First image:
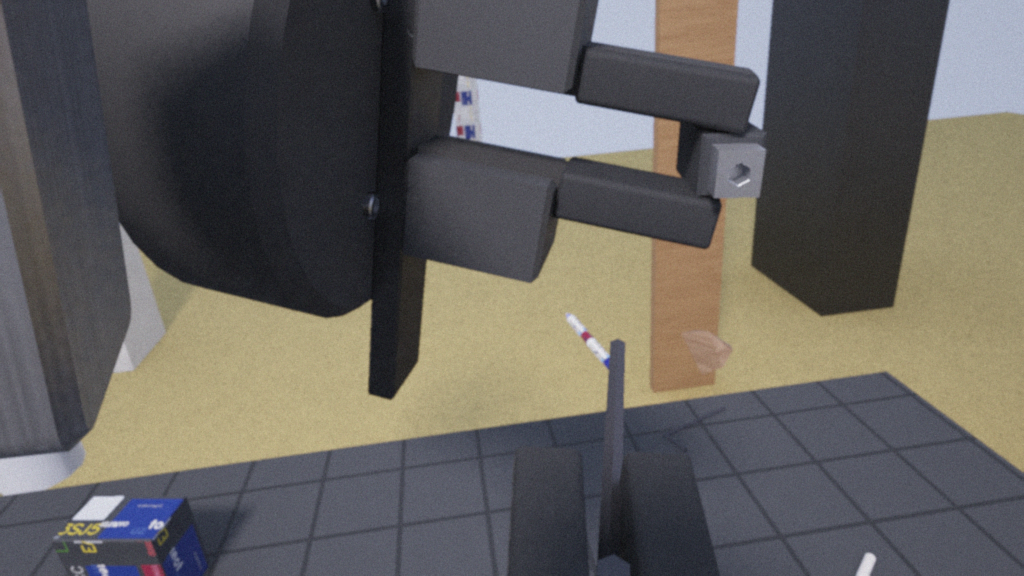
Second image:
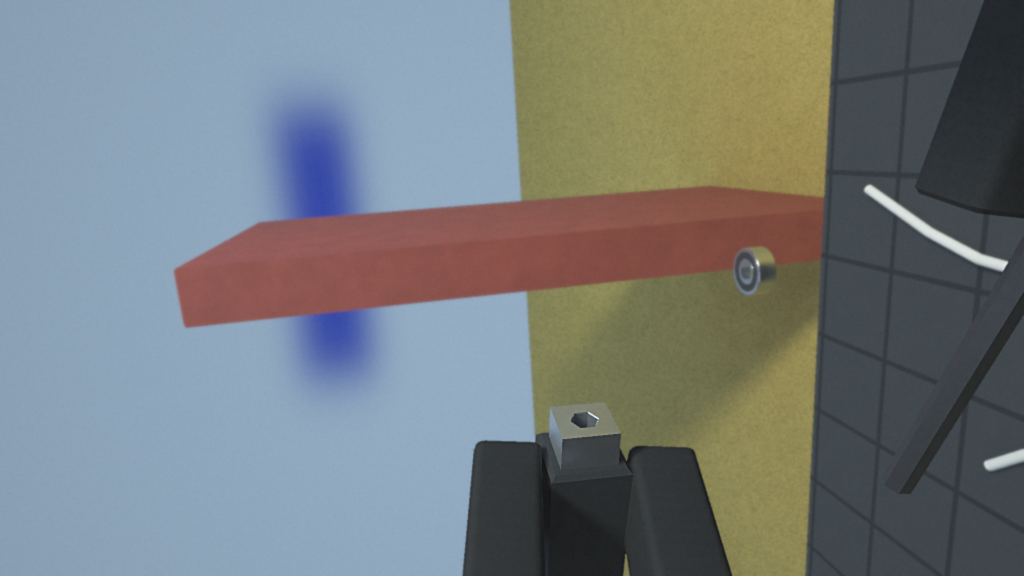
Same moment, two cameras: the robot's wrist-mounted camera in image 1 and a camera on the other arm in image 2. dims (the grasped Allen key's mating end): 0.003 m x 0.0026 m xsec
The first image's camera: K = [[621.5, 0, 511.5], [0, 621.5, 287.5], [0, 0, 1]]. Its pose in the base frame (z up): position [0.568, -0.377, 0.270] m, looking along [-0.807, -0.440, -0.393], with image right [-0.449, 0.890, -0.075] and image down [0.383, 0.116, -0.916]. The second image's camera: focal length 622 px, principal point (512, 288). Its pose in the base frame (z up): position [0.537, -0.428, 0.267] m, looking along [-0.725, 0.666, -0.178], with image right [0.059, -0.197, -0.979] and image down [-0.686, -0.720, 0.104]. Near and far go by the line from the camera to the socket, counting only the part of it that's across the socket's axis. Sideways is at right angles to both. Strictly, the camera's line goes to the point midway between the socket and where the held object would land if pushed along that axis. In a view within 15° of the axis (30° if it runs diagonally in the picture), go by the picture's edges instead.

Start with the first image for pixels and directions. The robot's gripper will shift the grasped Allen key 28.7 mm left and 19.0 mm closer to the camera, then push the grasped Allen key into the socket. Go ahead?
Not yet. That move goes the wrong way. Swing the grasped Allen key's rear end 9° right and 3° closer to the camera, pivoting on its tip. Shift the grasped Allen key 28.7 mm right and 19.0 mm closer to the camera. Then slide it straight in.
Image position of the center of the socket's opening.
(739, 174)
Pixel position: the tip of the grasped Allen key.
(617, 344)
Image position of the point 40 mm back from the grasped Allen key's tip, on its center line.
(609, 545)
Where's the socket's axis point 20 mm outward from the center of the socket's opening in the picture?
(784, 216)
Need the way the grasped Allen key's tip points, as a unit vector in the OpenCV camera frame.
[0.17, -0.53, 0.83]
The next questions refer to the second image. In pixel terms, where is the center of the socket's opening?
(584, 419)
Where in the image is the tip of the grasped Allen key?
(895, 485)
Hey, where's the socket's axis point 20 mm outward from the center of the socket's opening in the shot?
(593, 271)
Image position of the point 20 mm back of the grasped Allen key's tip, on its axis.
(990, 330)
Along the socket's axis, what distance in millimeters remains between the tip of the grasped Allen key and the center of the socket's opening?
0.3 mm
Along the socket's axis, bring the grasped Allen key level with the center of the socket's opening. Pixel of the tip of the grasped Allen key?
(895, 487)
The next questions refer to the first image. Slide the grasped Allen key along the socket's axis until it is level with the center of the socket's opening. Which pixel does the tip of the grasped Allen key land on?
(617, 343)
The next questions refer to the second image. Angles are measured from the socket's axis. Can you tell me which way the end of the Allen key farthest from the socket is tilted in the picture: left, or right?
Right
